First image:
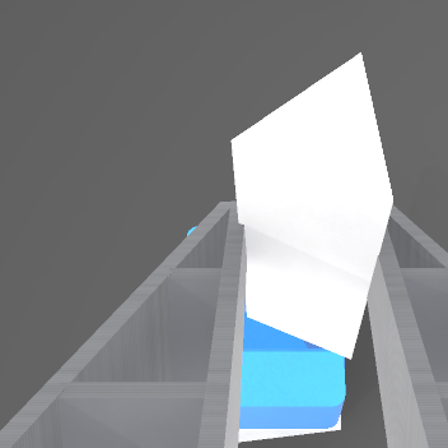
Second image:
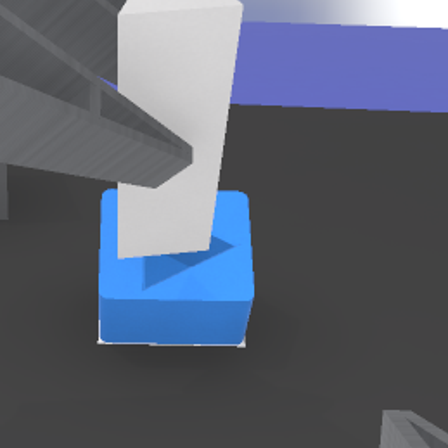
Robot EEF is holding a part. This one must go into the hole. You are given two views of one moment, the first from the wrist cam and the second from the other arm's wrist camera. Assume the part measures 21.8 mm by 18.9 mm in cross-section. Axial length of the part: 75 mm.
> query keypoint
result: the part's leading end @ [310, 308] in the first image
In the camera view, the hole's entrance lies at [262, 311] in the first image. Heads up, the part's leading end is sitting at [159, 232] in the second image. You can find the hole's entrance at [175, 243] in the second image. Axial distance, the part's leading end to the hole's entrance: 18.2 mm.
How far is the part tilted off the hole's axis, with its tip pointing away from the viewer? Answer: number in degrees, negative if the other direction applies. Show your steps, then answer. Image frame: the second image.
If it were straight, the part would be seen about 35° from end-on
It's seen about 35° from end-on
Its back end leans 35 - 35 = 0°
Answer: 0

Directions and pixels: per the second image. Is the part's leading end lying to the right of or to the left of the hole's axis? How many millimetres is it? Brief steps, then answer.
Tip at [159, 232], hole at [175, 243]
Gap along the axis ≈ 18.2 mm
Pushed straight in, it lands at [156, 273]
Its miss has a component of 16.4 px to the left
Scale that way ≈ 3.87 px/mm
Offset = 16.4 / 3.87 = 4.2 mm
Answer: left, 4.2 mm

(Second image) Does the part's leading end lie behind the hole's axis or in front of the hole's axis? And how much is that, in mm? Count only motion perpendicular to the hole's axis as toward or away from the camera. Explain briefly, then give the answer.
The second image: tip at [159, 232], hole at [175, 243]
The first image: tip at [310, 308], hole at [262, 311]
Let g be the gap along the axis, d the offset away from the second image's camera, and s the offset to the right in the second image
s ≈ -4.2 mm
In the second image it looks 2.1 mm out along the axis: 0.57 g + 0.82 d + 0.01 s = 2.1
In the first image it looks 9.5 mm across the axis (right is positive): -0.99 d + 0.13 s = 9.5
Solving: g = 18.4 mm, d = -10.1 mm
Answer: in front, 10.1 mm

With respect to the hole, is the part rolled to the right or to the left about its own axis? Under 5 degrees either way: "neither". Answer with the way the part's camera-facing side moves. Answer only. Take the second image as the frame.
left

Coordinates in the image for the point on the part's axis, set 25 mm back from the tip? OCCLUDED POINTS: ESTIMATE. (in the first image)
[314, 264]

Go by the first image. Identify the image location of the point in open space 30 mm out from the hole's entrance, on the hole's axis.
[260, 262]

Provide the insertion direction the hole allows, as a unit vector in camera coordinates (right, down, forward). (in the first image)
[0.00, 0.53, 0.85]

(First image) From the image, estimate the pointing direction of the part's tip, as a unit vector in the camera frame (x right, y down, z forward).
[0.00, 0.53, 0.85]

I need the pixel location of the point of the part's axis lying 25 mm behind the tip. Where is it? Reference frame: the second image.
[163, 166]

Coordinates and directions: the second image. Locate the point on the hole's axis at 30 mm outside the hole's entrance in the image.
[182, 170]

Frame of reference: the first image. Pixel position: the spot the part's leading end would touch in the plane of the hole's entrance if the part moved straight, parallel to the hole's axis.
[307, 334]
